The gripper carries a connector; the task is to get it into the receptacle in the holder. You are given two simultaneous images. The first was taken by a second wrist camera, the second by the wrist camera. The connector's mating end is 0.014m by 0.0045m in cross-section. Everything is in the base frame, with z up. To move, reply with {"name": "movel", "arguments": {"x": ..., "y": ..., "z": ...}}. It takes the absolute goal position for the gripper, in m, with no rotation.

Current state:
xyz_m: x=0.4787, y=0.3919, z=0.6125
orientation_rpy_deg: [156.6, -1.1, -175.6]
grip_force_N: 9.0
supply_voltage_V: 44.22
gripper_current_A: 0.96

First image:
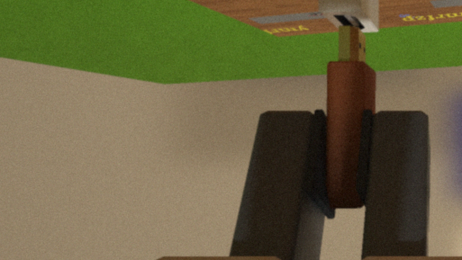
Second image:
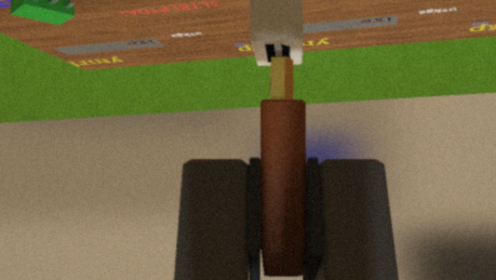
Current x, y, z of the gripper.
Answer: x=0.4787, y=0.3919, z=0.6125
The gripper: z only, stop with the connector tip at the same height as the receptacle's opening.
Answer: {"name": "movel", "arguments": {"x": 0.4787, "y": 0.3919, "z": 0.6104}}
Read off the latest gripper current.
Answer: 0.96 A
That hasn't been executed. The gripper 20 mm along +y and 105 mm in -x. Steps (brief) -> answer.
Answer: Now at x=0.4787, y=0.3919, z=0.6125
Move by x=-0.1050, y=0.0200, z=0.0000
x: 0.4787 - 0.1050 = 0.3737
y: 0.3919 + 0.0200 = 0.4119
z: 0.6125 + 0.0000 = 0.6125
Answer: {"name": "movel", "arguments": {"x": 0.3737, "y": 0.4119, "z": 0.6125}}
